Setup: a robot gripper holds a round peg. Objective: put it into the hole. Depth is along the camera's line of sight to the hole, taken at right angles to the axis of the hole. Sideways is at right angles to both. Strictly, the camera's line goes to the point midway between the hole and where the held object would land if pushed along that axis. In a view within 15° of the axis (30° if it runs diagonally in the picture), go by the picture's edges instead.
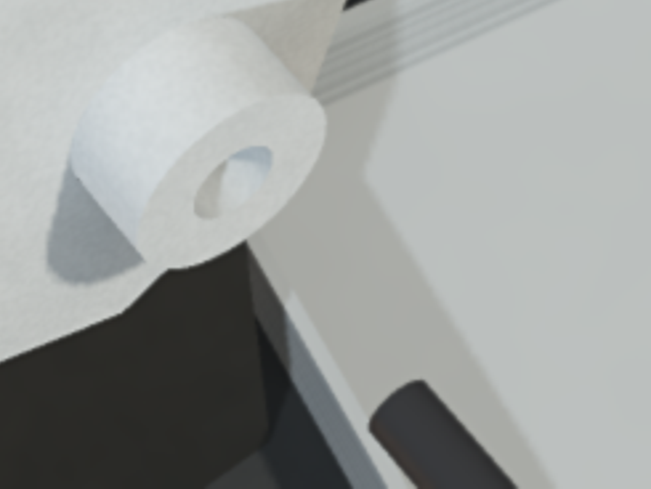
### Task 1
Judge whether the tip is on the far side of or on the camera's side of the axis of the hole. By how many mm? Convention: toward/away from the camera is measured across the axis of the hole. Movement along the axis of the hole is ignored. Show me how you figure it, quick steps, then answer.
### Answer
Tip at [397, 406], hole at [233, 182]
Gap along the axis ≈ 25.2 mm
Pushed straight in, it lands at [237, 221]
Its miss has a component of 32.0 px away from the camera
Scale that way ≈ 4.68 px/mm
Offset = 32.0 / 4.68 = 6.8 mm
Final answer: far side, 6.8 mm
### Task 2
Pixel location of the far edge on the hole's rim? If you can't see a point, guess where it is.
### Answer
[247, 199]
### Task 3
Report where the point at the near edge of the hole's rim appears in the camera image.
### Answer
[218, 165]
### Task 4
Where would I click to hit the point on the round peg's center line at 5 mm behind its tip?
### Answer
[431, 446]
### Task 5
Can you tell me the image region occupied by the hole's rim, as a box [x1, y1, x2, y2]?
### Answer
[193, 145, 272, 218]
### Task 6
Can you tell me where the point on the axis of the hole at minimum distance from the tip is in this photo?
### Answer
[396, 370]
